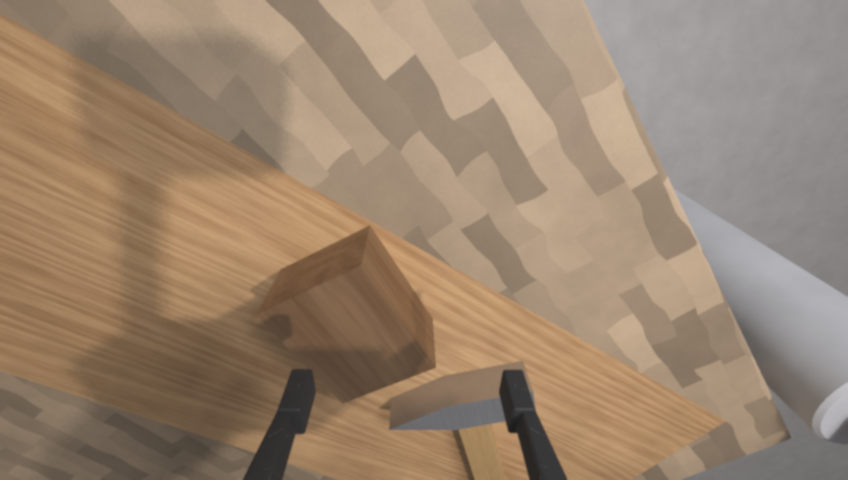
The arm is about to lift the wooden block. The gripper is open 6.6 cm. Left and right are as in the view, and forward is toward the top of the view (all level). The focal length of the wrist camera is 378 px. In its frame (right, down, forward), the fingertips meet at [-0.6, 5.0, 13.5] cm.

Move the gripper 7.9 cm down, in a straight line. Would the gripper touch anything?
Yes

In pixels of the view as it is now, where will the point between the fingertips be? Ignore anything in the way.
[410, 260]

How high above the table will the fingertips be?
0.8 cm

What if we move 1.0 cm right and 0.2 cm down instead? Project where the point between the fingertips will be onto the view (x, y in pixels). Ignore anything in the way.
[437, 376]

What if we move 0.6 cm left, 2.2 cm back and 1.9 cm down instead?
[396, 380]

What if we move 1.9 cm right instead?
[461, 379]

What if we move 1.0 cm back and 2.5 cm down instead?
[409, 348]
